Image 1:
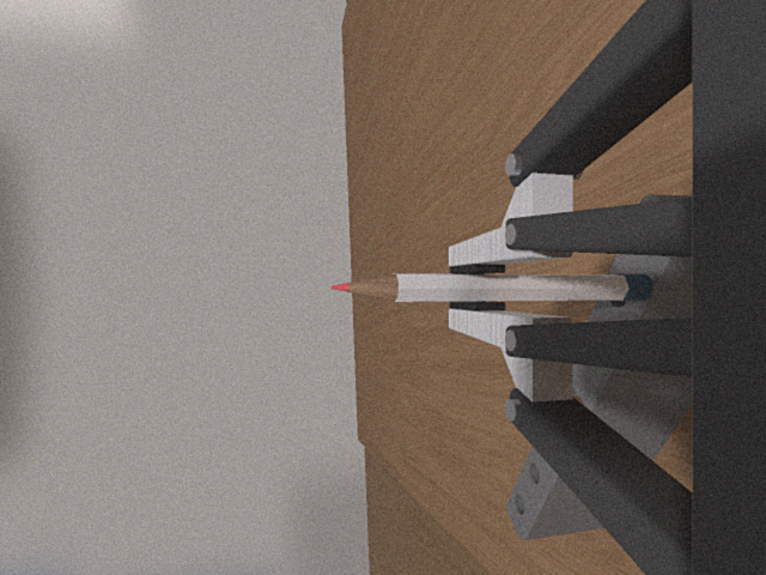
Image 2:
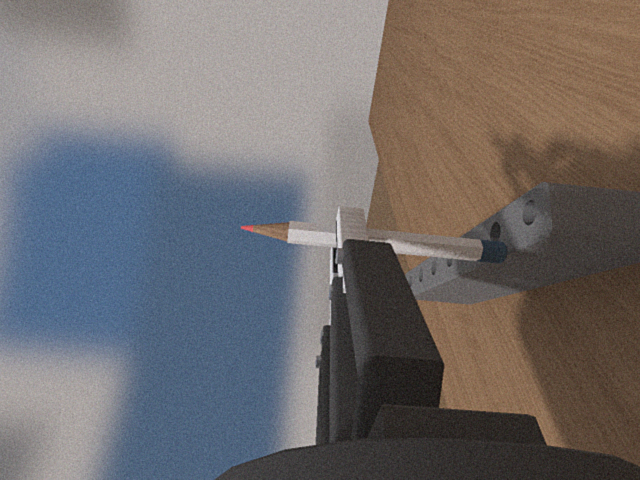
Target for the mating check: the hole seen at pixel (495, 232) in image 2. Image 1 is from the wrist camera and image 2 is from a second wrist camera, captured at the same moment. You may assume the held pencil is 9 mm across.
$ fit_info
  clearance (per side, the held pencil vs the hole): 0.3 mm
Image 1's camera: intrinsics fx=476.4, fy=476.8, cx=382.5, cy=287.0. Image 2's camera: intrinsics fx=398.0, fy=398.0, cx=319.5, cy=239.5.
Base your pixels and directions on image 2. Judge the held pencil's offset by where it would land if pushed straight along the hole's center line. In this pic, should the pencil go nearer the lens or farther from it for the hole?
Farther

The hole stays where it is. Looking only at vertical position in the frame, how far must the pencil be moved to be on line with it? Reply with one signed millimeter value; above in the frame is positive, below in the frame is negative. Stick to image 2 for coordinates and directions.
+8.2 mm
